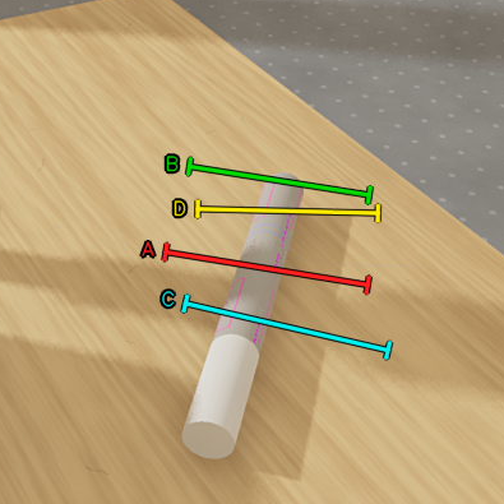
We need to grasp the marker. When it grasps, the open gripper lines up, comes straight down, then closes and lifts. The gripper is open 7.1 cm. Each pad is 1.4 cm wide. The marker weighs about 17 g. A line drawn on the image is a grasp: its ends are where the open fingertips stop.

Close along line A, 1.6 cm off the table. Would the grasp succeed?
No
